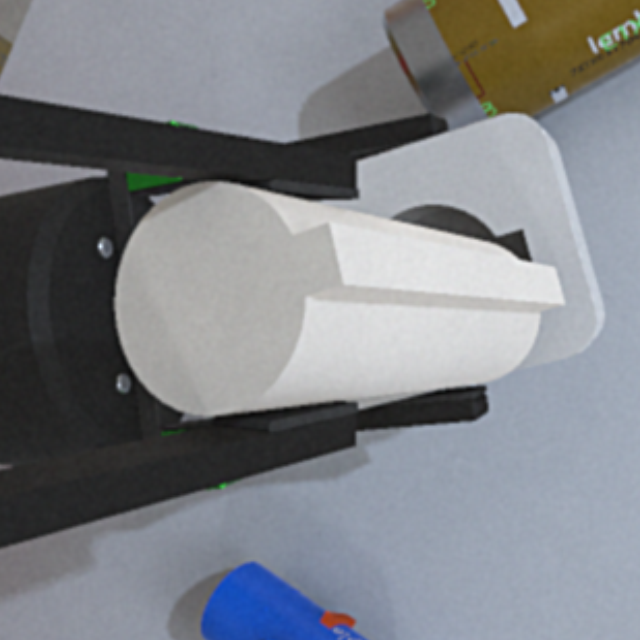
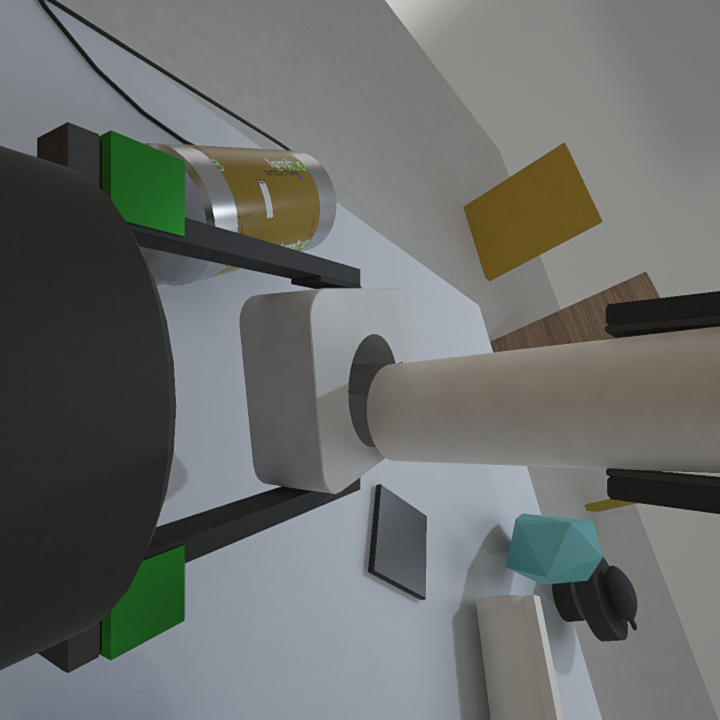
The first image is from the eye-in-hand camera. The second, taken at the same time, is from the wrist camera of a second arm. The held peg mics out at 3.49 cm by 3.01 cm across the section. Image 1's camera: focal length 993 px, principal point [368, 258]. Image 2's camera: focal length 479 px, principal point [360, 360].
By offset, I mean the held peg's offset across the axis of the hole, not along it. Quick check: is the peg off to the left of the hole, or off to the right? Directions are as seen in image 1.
It's off to the right.
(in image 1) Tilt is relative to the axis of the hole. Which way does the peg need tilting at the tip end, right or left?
Left
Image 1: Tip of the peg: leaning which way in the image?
Right
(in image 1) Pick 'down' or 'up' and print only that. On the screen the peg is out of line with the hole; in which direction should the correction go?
up
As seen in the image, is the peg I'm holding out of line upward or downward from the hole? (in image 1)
downward
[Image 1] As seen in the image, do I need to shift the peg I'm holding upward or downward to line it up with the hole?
upward
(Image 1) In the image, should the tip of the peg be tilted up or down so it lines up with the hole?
up
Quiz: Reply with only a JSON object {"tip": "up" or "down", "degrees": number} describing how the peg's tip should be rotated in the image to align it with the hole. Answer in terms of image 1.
{"tip": "up", "degrees": 4}
